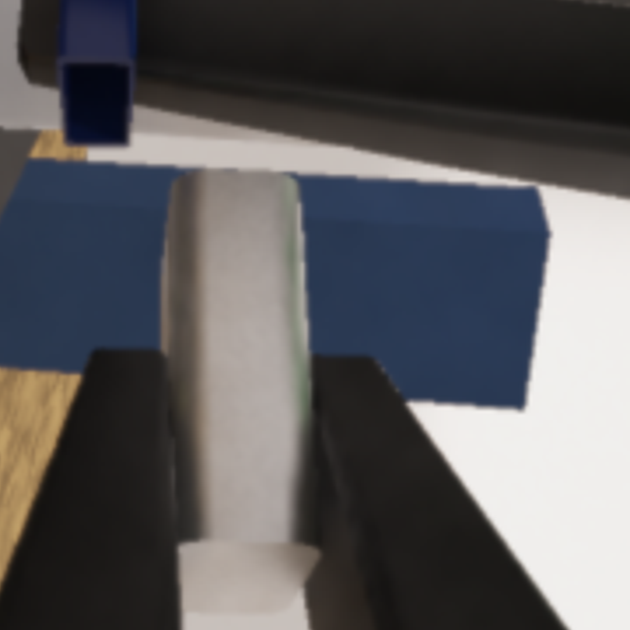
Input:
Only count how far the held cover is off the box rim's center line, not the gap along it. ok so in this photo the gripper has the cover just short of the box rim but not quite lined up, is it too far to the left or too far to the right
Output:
too far to the right

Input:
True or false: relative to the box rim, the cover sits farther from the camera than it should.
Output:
True

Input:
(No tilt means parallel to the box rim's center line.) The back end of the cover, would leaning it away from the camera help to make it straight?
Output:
Yes

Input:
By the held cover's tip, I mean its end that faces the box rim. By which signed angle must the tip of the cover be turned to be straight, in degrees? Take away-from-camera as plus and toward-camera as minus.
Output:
-9°
